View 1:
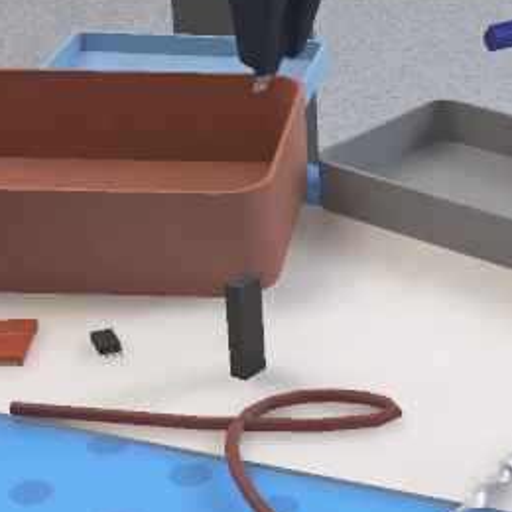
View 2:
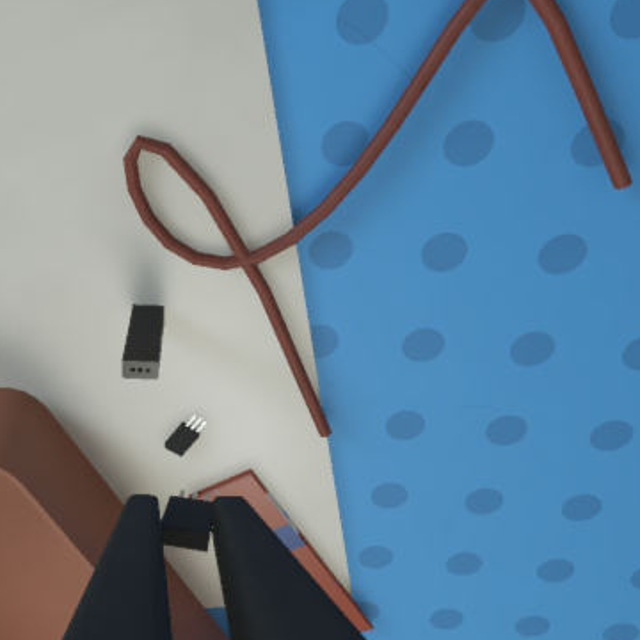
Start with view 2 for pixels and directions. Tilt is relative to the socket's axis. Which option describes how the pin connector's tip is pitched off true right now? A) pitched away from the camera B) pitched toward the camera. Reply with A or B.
A
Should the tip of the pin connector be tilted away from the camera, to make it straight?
No
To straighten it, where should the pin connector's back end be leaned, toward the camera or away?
It should be leaned away from the camera.
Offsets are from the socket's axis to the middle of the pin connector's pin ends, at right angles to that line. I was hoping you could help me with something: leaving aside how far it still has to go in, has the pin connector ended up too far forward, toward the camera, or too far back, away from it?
forward
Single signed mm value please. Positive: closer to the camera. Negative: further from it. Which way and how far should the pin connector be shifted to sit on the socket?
-29.9
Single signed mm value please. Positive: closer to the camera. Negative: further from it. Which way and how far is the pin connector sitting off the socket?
29.9
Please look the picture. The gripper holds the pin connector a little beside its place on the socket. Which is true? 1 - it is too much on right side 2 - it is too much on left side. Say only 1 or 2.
1
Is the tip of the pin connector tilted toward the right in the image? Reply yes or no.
yes
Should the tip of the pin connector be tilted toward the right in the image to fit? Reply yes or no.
no
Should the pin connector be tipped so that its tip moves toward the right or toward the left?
Its tip should move toward the left.
